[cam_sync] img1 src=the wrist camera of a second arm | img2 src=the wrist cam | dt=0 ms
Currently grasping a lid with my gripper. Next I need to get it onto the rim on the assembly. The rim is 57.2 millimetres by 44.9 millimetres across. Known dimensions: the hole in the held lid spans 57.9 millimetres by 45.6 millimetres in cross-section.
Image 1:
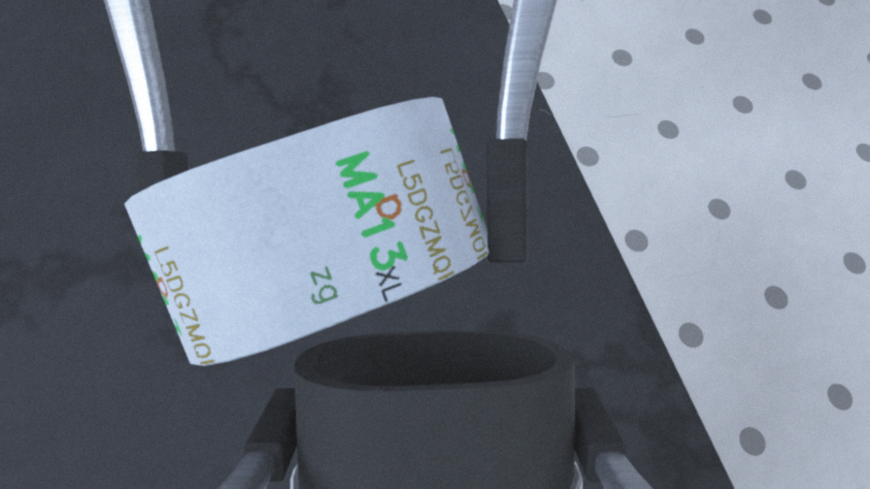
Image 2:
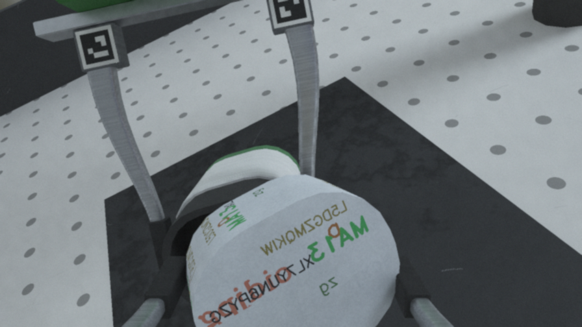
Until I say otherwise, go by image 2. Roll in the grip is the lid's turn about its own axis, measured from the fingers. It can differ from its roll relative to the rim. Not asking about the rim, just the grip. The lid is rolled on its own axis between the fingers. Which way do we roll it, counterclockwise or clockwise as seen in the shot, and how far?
Clockwise, 25°
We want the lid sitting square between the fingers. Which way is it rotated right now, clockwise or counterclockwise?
Right now it's rotated counterclockwise, by 25°.
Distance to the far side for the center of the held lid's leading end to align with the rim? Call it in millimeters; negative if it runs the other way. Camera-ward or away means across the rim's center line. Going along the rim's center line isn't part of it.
10.8
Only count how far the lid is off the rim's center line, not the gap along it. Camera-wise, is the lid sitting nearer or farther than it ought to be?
nearer
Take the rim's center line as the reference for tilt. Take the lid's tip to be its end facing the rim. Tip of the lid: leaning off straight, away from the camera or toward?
Away
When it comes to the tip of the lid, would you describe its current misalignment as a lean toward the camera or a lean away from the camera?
Away
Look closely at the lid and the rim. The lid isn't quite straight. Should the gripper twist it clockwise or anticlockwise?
clockwise
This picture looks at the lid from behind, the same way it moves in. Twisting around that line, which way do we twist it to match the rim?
Clockwise.
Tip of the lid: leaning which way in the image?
Left
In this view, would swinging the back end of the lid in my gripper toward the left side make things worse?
No
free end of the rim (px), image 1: (434, 355)
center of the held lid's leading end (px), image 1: (346, 297)
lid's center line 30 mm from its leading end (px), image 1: (293, 155)
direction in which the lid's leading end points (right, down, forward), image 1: [0.33, 0.94, 0.11]
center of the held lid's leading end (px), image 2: (275, 252)
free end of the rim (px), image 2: (235, 255)
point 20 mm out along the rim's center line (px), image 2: (228, 282)
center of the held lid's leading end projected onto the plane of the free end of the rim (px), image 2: (276, 236)
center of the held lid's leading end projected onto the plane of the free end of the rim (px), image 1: (348, 362)
